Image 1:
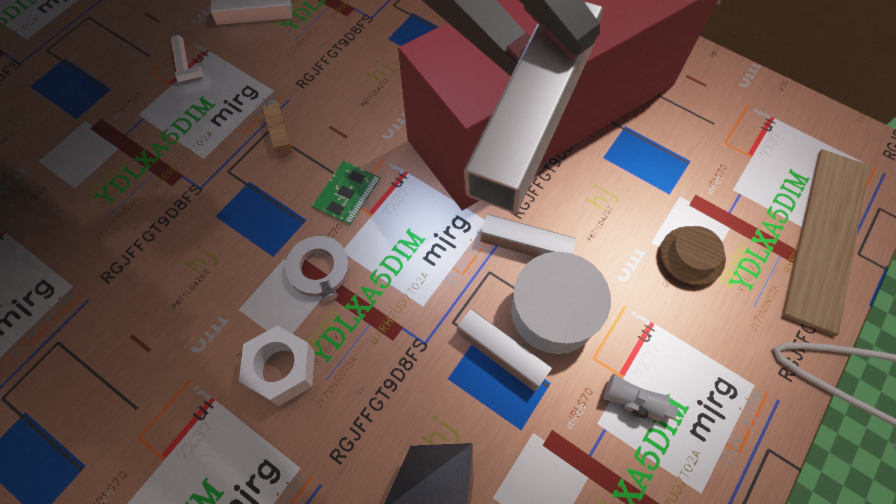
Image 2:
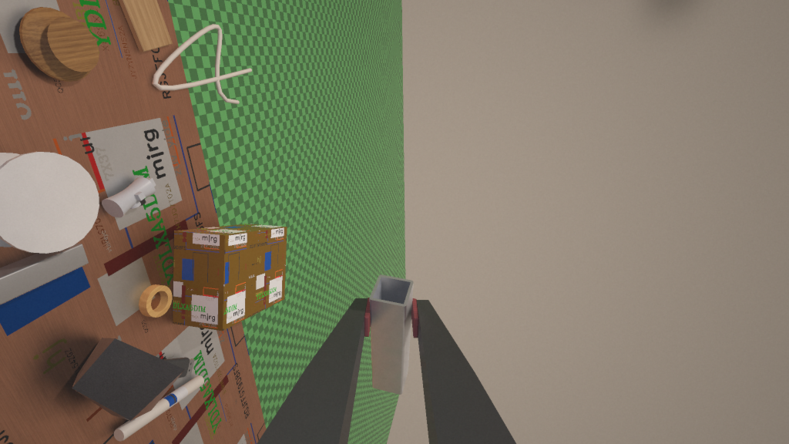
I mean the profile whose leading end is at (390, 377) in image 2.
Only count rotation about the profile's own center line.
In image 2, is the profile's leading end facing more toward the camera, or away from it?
Away
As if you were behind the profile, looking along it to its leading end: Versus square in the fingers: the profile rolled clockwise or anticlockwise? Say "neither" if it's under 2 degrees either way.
Clockwise
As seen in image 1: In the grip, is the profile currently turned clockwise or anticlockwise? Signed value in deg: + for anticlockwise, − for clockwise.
13.6
